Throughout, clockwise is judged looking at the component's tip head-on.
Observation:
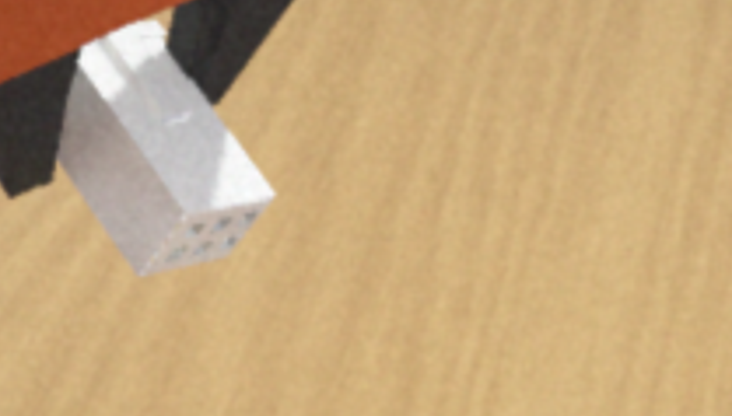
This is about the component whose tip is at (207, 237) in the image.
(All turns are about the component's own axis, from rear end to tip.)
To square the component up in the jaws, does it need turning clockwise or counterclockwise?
Counterclockwise
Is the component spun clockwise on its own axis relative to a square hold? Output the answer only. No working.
Yes
